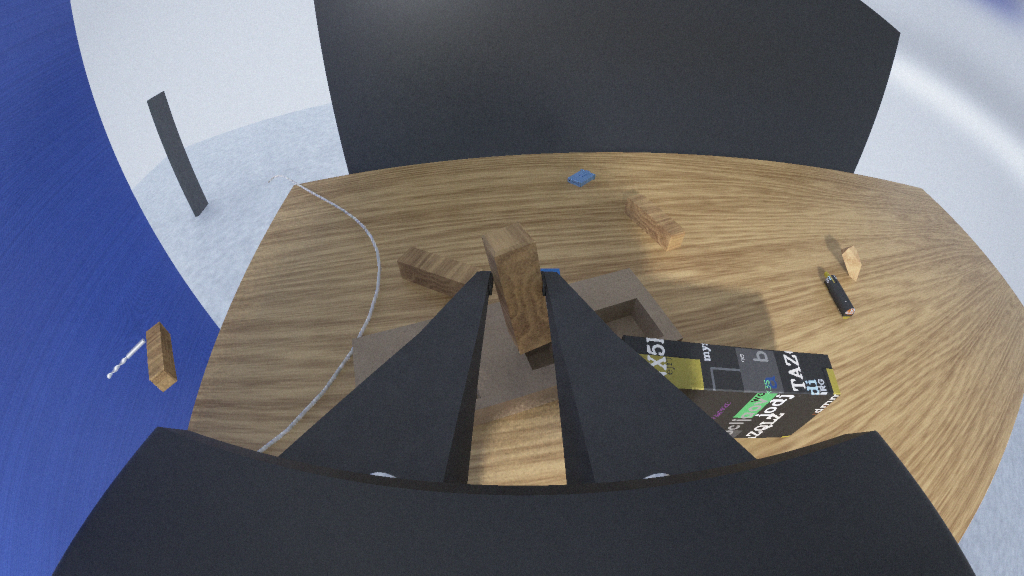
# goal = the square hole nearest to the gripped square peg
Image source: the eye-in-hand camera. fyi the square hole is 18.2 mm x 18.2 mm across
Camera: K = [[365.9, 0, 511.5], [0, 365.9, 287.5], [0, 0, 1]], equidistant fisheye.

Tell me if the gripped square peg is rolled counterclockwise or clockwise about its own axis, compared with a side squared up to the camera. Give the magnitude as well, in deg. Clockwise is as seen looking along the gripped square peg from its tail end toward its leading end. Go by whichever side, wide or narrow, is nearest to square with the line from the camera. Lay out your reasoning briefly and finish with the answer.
Across its leading end, its midline runs from (516, 343) to (543, 332)
Square to the camera, that would run from (515, 341) to (544, 334)
So it's rolled about 13° counterclockwise
Final answer: 13° counterclockwise

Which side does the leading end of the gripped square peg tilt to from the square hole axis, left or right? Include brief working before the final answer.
Leading end at (530, 338)
50 mm back along its center line: (511, 256)
If it were straight, that would be at (534, 261)
The difference has a component of 23.8 px left
At about 2.53 px/mm, that's 23.8 / 2.53 = 9.4 mm
Its tail end leans asin(9.4 / 50) = 11° that way, so its leading end points right
Final answer: right

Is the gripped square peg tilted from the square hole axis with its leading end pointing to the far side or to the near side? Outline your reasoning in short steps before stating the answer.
Leading end at (530, 338)
50 mm back along its center line: (511, 256)
If it were straight, that would be at (534, 261)
The difference has a component of 4.8 px to the far side
At about 1.67 px/mm, that's 4.8 / 1.67 = 2.9 mm
Its tail end leans asin(2.9 / 50) = 3° that way, so its leading end points to the near side
Final answer: near side

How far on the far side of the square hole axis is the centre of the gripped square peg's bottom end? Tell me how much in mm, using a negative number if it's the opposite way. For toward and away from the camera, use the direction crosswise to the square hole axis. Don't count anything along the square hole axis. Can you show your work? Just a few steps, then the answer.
Leading end at (530, 338), square hole at (542, 351)
Gap along the axis ≈ 12.2 mm
Pushed straight in, it lands at (529, 351)
Its miss has a component of 1.9 px to the near side
Scale that way ≈ 1.59 px/mm
Offset = 1.9 / 1.59 = 1.2 mm
Final answer: -1.2

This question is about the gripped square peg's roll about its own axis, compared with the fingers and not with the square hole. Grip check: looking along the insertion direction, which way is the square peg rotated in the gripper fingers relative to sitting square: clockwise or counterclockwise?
Counterclockwise

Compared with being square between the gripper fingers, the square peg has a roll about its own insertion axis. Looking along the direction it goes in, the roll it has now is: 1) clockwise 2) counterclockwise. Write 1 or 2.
2

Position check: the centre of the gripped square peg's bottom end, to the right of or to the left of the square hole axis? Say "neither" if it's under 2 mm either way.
left

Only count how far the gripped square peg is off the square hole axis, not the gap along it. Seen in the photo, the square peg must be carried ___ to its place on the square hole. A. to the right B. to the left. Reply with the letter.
A
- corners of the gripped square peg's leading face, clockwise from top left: (511, 333), (537, 323), (549, 342), (521, 353)
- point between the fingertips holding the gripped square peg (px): (517, 275)
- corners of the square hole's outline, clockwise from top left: (520, 342), (551, 333), (565, 359), (532, 370)
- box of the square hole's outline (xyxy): [520, 333, 565, 370]
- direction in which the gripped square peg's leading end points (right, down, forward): [0.18, 0.74, 0.65]
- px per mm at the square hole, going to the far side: 1.6
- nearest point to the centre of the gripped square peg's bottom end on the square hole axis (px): (544, 337)
